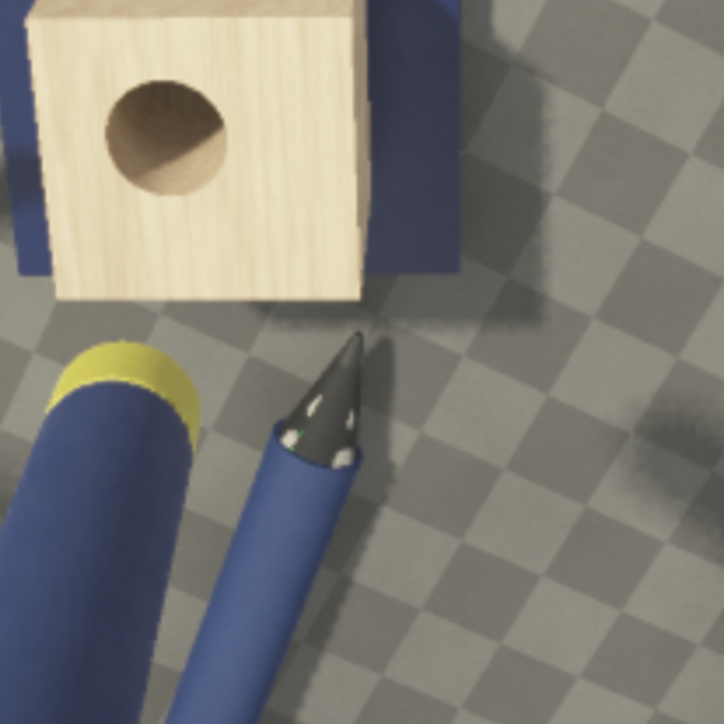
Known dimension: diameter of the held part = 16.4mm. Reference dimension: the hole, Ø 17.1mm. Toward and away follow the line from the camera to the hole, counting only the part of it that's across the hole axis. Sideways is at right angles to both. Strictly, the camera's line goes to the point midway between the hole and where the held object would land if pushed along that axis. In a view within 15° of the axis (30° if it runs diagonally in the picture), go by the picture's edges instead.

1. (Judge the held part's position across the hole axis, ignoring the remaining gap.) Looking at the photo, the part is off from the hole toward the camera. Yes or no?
No
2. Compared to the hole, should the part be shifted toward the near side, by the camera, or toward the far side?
Toward the near side, 3 mm.
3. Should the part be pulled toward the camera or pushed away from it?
pulled
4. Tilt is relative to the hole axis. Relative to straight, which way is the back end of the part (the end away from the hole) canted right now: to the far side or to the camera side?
Camera side
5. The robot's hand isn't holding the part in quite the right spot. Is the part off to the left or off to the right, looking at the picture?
It's off to the right.
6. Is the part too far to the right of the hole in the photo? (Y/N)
Y
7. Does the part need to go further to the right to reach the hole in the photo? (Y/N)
N
